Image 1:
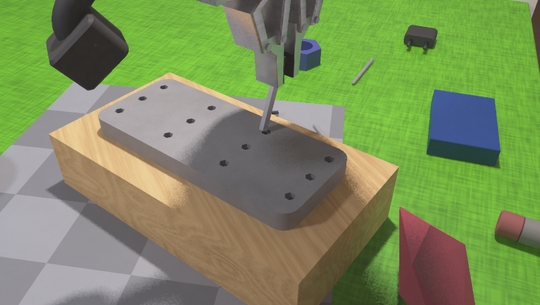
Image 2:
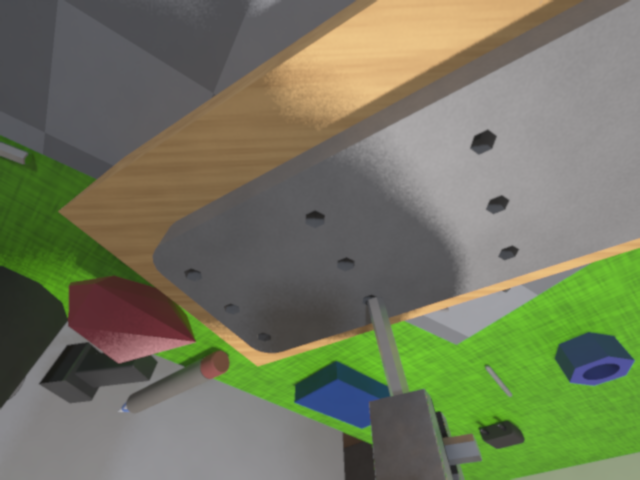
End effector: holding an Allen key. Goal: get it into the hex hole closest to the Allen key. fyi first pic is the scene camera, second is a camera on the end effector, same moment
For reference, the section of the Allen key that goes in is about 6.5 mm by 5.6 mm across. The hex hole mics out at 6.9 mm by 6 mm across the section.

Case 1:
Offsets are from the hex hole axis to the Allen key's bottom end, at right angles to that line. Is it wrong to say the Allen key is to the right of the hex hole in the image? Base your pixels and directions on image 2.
No
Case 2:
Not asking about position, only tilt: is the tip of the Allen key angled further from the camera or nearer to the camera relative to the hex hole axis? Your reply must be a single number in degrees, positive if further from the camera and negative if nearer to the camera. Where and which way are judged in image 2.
-21
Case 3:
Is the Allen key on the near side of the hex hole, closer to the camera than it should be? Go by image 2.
Yes
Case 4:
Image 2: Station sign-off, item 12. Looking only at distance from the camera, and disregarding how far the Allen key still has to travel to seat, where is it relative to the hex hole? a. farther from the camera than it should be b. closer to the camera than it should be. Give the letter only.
b
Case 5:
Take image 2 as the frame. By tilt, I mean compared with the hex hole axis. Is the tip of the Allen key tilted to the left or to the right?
The tip is tilted to the left.
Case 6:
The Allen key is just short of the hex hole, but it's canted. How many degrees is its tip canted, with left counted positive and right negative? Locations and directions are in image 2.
+5°
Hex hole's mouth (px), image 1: [266, 131]
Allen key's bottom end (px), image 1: [263, 130]
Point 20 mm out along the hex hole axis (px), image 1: [266, 107]
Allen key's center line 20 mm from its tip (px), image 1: [269, 102]
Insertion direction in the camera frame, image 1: [-0.01, 0.79, 0.61]
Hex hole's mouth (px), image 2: [370, 300]
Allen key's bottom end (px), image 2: [374, 299]
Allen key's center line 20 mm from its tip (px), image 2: [389, 353]
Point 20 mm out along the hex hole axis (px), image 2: [377, 346]
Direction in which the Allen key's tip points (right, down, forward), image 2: [-0.16, -0.83, 0.53]
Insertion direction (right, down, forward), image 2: [0.00, -0.62, 0.78]
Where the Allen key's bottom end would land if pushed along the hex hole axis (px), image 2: [374, 297]
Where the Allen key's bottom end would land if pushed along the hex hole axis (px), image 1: [263, 131]
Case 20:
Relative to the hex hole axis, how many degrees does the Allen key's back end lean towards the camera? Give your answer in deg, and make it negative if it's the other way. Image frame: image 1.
-17
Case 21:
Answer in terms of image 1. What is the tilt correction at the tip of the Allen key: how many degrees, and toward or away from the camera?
17° away from the camera
